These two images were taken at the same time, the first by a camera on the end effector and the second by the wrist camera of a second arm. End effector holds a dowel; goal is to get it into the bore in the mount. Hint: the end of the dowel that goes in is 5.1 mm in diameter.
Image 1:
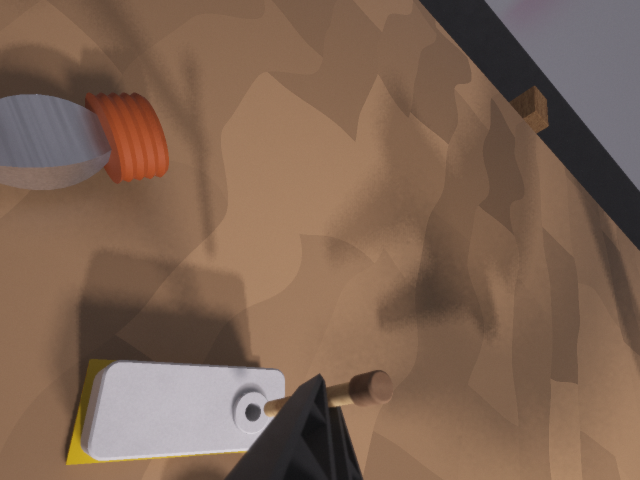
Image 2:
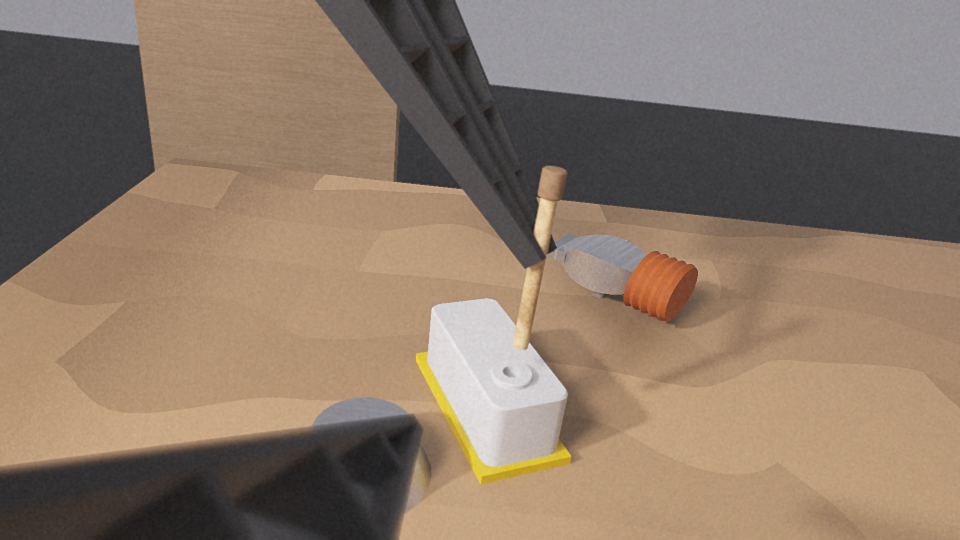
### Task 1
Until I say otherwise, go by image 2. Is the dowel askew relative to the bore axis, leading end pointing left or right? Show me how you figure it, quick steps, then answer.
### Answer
Leading end at [520, 346]
50 mm back along its center line: [548, 201]
If it were straight, that would be at [542, 205]
The difference has a component of 5.3 px right
At about 3.4 px/mm, that's 5.3 / 3.4 = 1.6 mm
Its rear end leans asin(1.6 / 50) = 2° that way, so its leading end points left
Final answer: Left
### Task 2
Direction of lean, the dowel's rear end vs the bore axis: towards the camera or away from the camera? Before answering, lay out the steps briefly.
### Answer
Leading end at [520, 346]
50 mm back along its center line: [548, 201]
If it were straight, that would be at [542, 205]
The difference has a component of 4.6 px away from the camera
At about 1.25 px/mm, that's 4.6 / 1.25 = 3.7 mm
Its rear end leans asin(3.7 / 50) = 4° that way, so its leading end points towards the camera
Final answer: Away
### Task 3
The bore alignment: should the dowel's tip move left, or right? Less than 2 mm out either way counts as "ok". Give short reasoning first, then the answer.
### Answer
Leading end at [520, 346], bore at [511, 371]
Gap along the axis ≈ 11.2 mm
Pushed straight in, it lands at [515, 373]
Its miss has a component of 4.1 px right
Scale that way ≈ 2.99 px/mm
Offset = 4.1 / 2.99 = 1.4 mm
Final answer: ok
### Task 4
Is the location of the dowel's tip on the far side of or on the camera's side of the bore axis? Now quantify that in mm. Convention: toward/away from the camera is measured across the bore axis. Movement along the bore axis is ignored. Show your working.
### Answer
Image 2: leading end at [520, 346], bore at [511, 371]
Image 1: leading end at [270, 408], bore at [253, 412]
Let g be the gap along the axis, d the offset away from image 2's camera, and s the offset to the right in image 2
s ≈ 1.4 mm
In image 2 it looks 8.7 mm out along the axis: 0.81 g + 0.59 d = 8.7
In image 1 it looks 5.8 mm out along the axis: 0.43 g - 0.78 d + 0.46 s = 5.8
Solving: g = 11.1 mm, d = -0.5 mm
Final answer: Camera's side, 0.5 mm
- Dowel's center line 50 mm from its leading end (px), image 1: [356, 391]
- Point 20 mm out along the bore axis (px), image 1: [279, 411]
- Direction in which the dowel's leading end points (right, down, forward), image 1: [-0.52, 0.42, 0.74]
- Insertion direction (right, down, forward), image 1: [-0.57, 0.35, 0.75]
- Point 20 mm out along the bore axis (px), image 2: [519, 321]
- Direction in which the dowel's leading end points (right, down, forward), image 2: [-0.14, 0.90, 0.40]
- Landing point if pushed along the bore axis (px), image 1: [256, 409]
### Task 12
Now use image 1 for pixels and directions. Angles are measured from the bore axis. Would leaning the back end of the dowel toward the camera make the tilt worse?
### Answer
Yes
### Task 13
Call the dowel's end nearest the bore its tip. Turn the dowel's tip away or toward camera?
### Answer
toward
